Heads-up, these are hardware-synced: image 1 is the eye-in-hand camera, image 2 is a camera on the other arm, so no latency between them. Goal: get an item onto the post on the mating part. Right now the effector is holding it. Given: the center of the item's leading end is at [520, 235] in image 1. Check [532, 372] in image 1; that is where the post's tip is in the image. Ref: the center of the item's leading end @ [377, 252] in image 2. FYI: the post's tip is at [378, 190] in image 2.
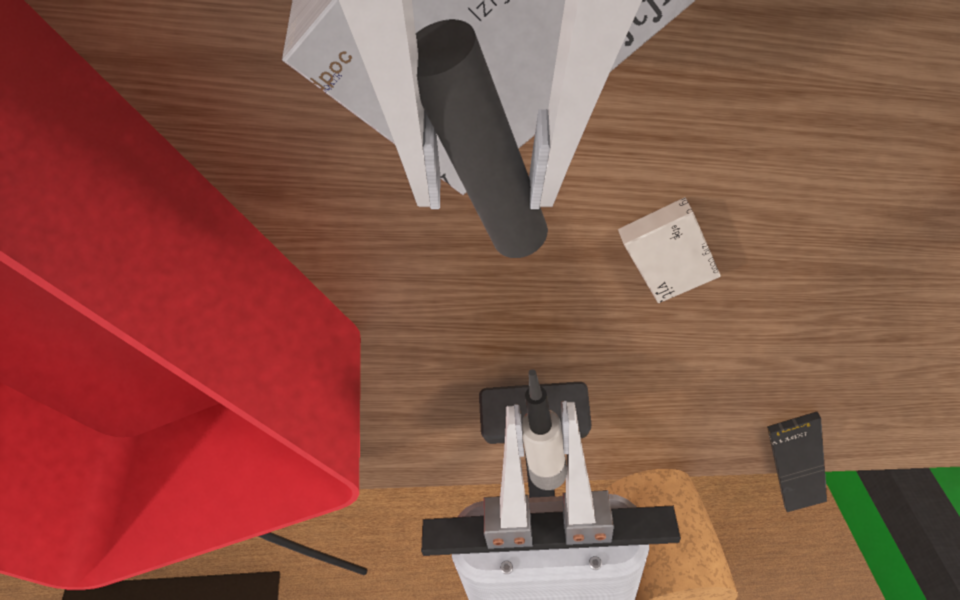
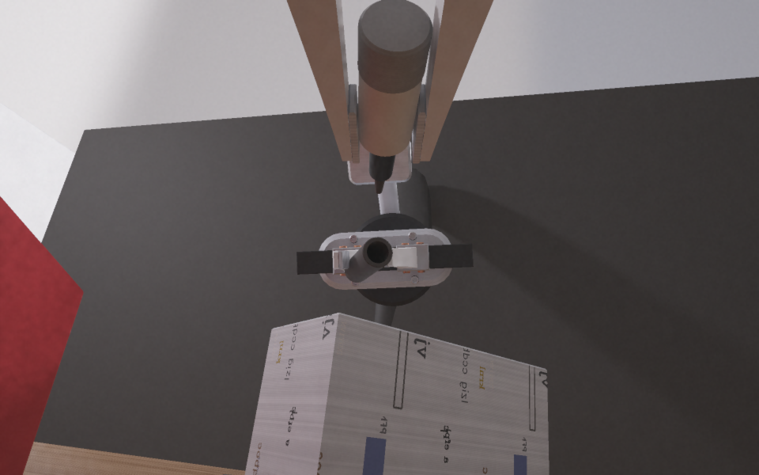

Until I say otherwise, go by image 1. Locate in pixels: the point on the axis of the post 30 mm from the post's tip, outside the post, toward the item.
[520, 298]
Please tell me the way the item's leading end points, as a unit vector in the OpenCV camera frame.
[0.30, 0.48, 0.82]
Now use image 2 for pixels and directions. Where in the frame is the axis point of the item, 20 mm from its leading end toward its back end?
[367, 260]
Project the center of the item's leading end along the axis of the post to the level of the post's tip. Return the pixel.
[385, 191]
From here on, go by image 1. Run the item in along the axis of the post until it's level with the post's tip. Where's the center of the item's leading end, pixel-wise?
[539, 371]
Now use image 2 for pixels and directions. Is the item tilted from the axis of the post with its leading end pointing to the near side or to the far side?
near side
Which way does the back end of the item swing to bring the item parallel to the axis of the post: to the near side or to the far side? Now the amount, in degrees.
near side, 8°
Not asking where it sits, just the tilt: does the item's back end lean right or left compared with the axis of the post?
left
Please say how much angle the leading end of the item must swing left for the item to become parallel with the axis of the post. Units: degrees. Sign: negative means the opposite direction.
10
